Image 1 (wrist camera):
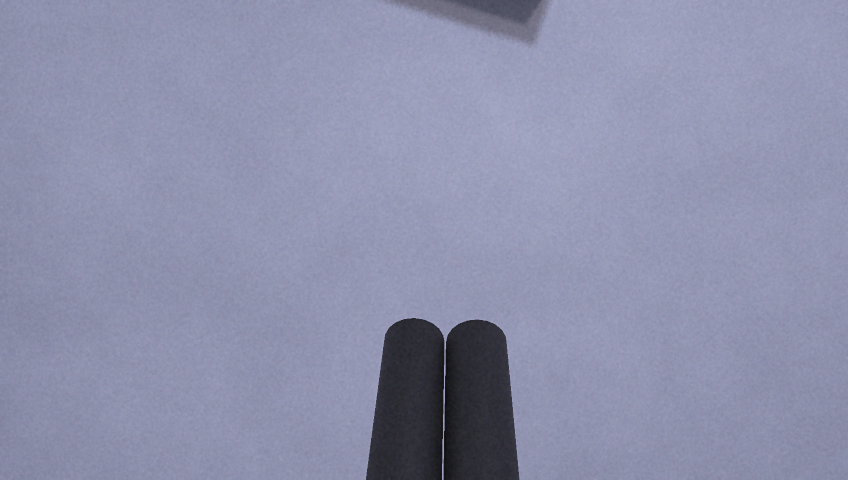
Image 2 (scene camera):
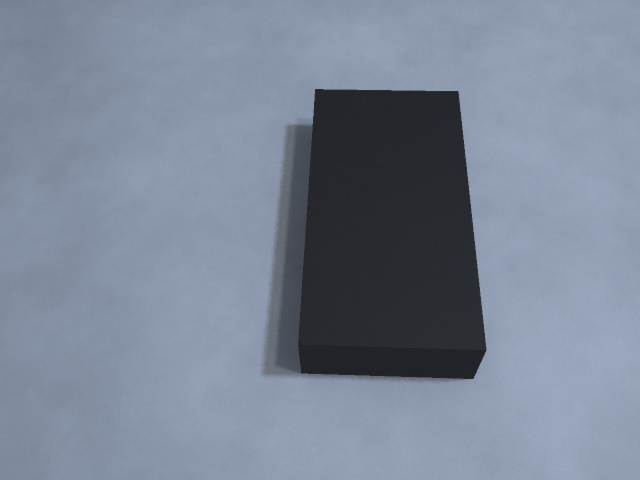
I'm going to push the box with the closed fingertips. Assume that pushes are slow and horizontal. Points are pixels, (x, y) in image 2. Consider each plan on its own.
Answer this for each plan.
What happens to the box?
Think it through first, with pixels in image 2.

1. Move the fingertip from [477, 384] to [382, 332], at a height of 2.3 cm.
Center of mass: [386, 220]
Looking along the push, its line passes 6.4 cm left of the center of mass.
Pushing on the left turns it clockwise.
Answer: It slides, and turns clockwise by about 15° (seen from above).

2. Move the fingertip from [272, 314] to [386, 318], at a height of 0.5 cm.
Center of mass: [386, 220]
Looking along the push, its line passes 5.5 cm right of the center of mass.
Pushing on the right turns it counterclockwise.
Answer: It slides, and turns counterclockwise by about 25° (seen from above).

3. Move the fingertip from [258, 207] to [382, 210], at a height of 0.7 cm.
Center of mass: [386, 220]
Looking along the push, its line passes 1.5 cm left of the center of mass.
Pushing on the left turns it clockwise.
Answer: It slides, and turns clockwise by about 15° (seen from above).

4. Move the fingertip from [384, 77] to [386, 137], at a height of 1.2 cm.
Center of mass: [386, 220]
Looking along the push, its line passes 0.1 cm left of the center of mass.
That leaves almost no lever to turn it.
Answer: It slides along with almost no turn.
